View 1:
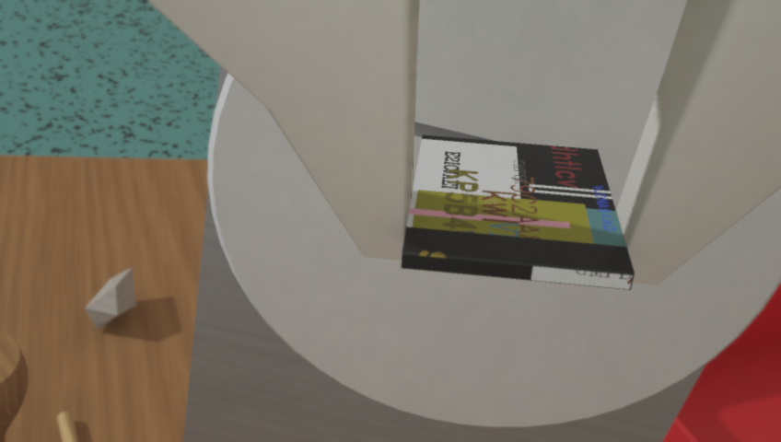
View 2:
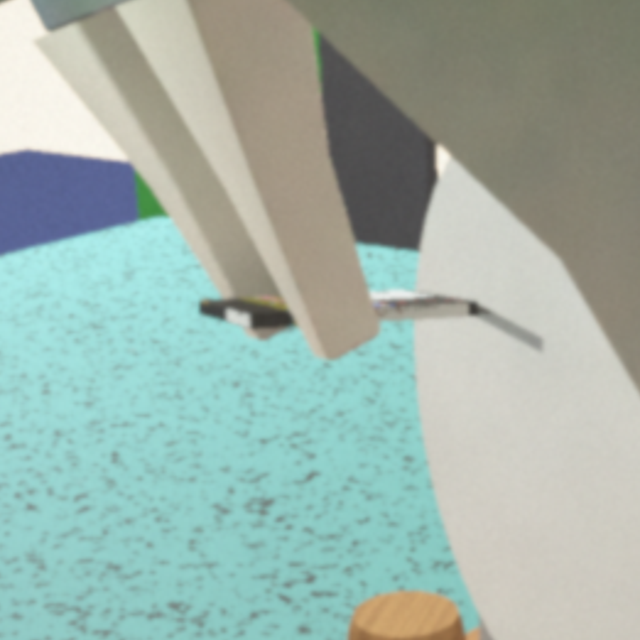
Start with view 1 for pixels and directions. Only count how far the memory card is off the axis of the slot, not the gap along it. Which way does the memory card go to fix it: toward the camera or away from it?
Away from the camera, 5.3 mm.
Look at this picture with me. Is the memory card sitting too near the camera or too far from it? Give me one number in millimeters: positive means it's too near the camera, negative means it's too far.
+5.3 mm
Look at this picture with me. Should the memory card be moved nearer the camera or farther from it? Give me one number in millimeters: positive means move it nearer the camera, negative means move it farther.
-5.3 mm
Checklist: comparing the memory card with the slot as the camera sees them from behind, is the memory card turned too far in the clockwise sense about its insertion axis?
No
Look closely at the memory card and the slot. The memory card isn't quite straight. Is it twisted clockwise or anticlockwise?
anticlockwise
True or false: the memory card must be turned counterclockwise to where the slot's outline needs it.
False
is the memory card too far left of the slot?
no
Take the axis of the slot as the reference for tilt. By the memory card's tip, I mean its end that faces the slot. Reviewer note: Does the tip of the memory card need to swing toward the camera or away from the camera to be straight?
The tip needs to swing 3° toward the camera.
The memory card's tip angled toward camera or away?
away
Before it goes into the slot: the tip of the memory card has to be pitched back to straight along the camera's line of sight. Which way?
Toward the lens
